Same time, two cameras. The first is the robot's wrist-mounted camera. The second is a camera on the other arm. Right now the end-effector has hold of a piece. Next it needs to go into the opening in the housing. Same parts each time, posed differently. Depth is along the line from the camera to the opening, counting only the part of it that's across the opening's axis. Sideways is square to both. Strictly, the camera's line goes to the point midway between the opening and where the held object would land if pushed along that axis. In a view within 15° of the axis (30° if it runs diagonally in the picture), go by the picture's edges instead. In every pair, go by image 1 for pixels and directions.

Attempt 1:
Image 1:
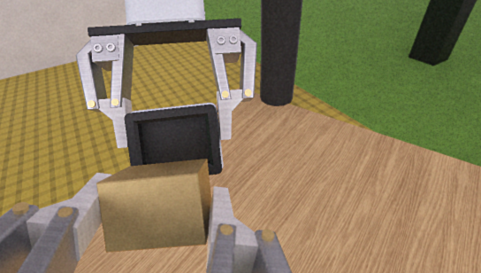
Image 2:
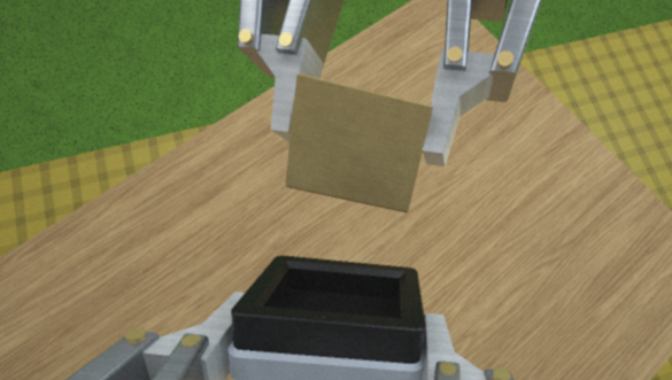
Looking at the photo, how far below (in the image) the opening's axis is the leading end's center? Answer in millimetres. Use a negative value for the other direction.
20.8
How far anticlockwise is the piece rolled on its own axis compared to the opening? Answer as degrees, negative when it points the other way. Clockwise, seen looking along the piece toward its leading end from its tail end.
0.0
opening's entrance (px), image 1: (173, 144)
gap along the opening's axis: 28.8 mm

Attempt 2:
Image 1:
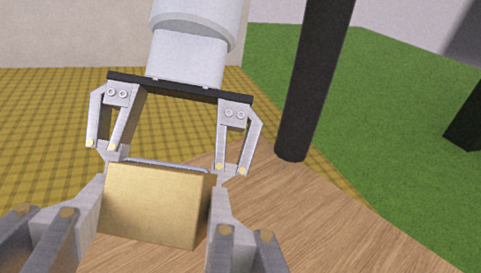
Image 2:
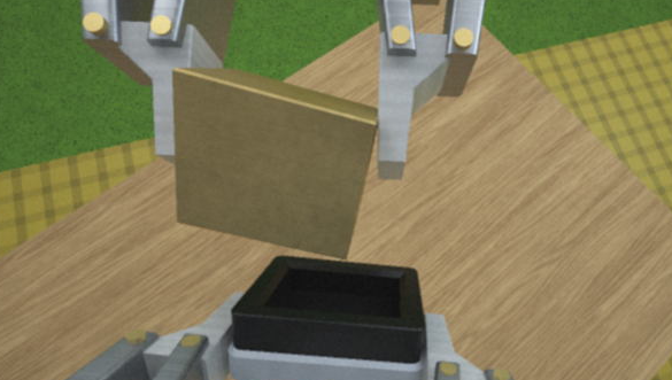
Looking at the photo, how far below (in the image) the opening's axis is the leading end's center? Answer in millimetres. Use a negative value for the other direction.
-9.8
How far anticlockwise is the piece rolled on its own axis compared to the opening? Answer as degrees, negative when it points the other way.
0.8
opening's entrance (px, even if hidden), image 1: (155, 203)
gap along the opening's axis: 25.5 mm

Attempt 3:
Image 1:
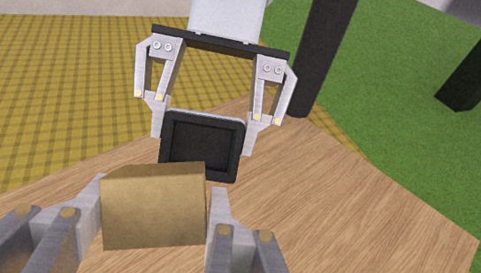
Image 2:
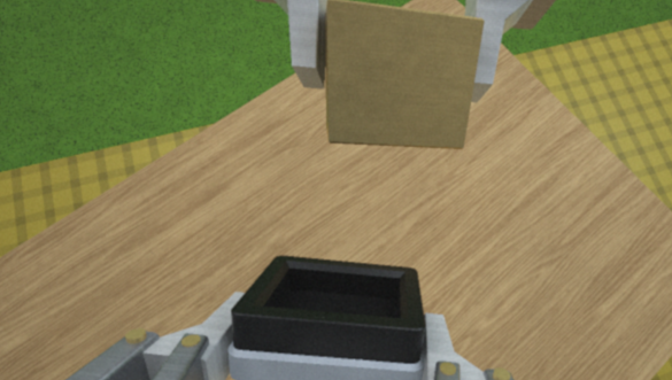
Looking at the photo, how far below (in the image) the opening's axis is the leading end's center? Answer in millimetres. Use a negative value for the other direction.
12.4
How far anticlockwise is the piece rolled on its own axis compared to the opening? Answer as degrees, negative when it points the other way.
11.5
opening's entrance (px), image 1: (200, 148)
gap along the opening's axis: 49.5 mm

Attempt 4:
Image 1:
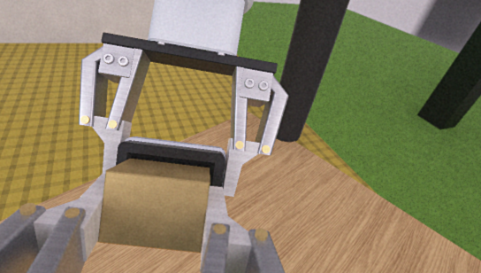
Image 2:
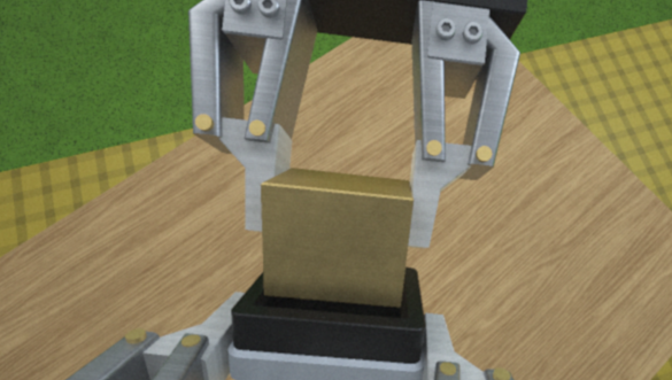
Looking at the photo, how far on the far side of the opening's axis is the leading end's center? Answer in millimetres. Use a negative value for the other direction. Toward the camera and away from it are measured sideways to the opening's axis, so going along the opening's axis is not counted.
0.0
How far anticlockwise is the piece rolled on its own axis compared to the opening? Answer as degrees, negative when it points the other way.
0.0
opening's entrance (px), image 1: (167, 189)
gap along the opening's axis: 1.8 mm
